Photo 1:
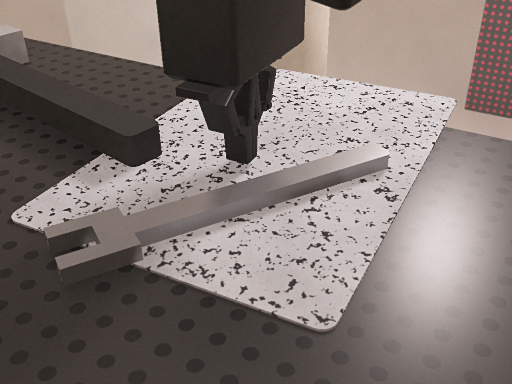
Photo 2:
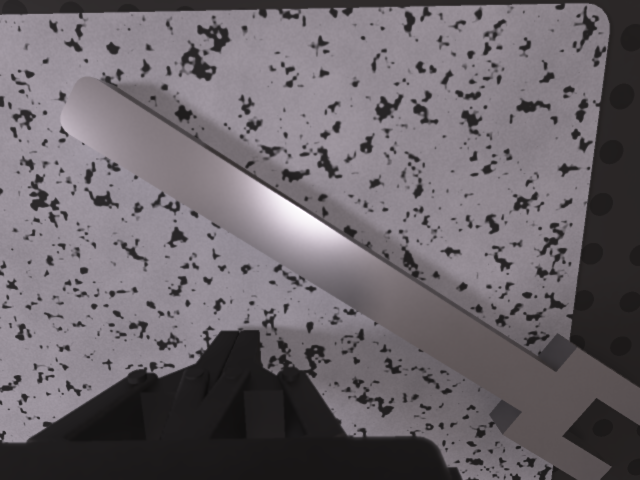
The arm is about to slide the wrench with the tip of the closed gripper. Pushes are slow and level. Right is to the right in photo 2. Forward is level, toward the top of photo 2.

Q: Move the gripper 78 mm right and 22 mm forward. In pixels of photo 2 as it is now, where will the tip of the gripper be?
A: (468, 292)

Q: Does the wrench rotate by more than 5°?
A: No.

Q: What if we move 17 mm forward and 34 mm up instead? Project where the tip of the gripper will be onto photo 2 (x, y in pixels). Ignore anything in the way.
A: (211, 359)

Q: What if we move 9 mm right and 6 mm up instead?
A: (265, 361)

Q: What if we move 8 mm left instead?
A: (219, 352)
